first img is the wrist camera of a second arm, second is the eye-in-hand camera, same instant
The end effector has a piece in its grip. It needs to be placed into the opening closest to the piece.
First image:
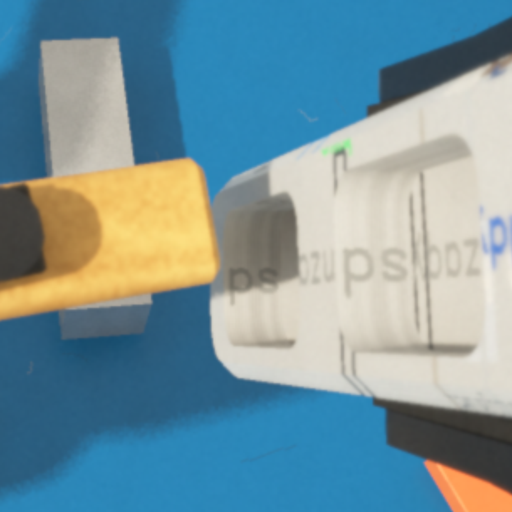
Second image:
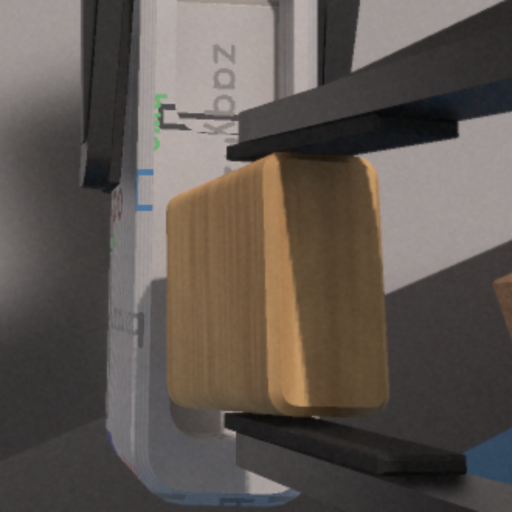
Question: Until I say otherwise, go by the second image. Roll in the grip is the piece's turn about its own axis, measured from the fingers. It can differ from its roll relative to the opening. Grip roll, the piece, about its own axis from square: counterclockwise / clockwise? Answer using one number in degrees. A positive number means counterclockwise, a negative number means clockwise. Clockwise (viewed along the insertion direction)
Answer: 0
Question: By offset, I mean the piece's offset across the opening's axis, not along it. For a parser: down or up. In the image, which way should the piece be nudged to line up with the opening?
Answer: down
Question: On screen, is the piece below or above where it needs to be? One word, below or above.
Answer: above
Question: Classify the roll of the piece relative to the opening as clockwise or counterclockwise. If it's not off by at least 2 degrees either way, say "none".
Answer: none
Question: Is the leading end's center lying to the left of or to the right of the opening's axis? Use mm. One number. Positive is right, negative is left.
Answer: -5.9
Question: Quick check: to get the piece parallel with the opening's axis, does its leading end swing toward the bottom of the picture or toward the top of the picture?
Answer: up
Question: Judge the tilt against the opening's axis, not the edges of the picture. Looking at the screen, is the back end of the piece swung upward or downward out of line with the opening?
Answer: upward
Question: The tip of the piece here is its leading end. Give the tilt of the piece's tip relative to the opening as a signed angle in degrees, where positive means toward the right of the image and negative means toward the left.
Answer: -10°
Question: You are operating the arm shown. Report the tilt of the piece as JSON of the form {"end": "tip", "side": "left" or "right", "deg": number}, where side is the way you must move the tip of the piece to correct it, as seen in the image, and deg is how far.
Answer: {"end": "tip", "side": "right", "deg": 10}
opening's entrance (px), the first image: (257, 273)
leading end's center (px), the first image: (175, 227)
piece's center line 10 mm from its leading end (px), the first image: (105, 238)
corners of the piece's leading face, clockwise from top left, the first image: (137, 191), (202, 164), (222, 271), (152, 281)
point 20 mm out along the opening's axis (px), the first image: (117, 274)
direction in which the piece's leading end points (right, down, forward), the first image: [0.94, -0.12, 0.31]
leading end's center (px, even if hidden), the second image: (213, 300)
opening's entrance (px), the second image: (232, 325)
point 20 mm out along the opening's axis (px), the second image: (264, 331)
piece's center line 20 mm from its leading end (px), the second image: (267, 291)
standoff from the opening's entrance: 12.6 mm
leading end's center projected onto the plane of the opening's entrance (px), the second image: (196, 298)
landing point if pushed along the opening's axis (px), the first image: (264, 227)
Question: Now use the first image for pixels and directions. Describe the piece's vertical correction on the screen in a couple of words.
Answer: Move it down
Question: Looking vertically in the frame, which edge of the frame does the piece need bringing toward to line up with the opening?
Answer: The bottom edge
